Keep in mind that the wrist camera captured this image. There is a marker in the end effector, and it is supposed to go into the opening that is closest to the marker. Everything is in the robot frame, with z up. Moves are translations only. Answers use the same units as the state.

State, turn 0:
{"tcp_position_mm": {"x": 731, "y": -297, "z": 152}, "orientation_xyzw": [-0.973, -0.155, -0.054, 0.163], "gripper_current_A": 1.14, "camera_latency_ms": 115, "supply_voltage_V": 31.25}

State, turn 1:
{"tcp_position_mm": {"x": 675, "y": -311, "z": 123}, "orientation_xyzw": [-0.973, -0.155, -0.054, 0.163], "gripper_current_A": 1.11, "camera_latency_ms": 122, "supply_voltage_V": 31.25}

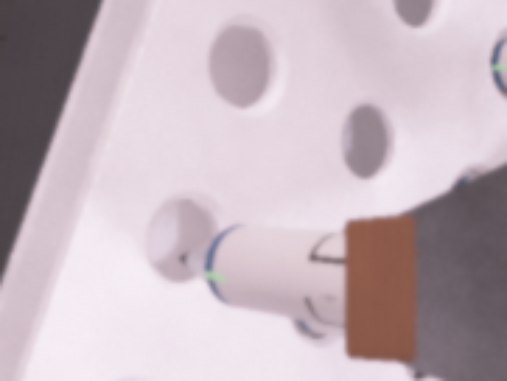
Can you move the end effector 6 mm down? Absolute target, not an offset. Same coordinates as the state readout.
{"x": 675, "y": -311, "z": 117}
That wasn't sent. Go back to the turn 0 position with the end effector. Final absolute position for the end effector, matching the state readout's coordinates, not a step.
{"x": 731, "y": -297, "z": 152}
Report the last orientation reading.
[-0.973, -0.155, -0.054, 0.163]
